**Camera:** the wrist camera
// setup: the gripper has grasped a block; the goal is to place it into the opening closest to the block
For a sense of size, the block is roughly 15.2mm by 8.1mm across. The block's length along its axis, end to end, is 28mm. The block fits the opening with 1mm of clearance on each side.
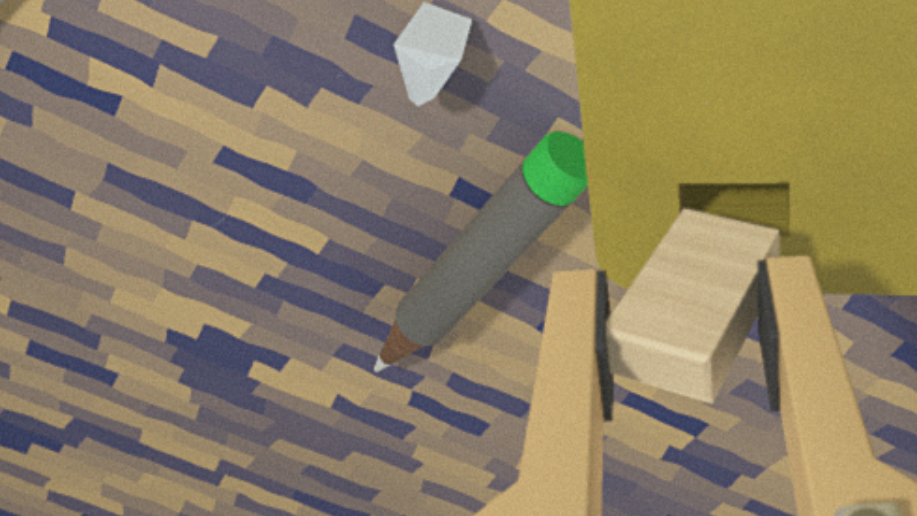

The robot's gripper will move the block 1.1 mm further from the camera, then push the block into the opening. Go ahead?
No. That move goes the wrong way. Tilt the block's rear end 20 degrees to the right, pivoting on its tip. Move the block 1.1 mm nearer to the camera. Then guide it straight in.
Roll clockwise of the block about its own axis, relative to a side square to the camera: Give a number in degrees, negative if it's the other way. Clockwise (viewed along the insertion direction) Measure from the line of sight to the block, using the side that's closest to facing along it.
-25
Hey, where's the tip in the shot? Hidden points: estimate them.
(732, 238)
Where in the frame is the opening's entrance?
(734, 209)
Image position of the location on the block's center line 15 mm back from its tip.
(694, 302)
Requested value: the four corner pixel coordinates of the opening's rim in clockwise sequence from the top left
(677, 182), (789, 182), (789, 236), (680, 236)
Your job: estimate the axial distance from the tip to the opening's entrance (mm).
5.7
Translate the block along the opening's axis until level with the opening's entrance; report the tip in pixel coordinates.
(733, 215)
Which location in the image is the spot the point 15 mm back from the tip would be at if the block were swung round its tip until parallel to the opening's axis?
(731, 305)
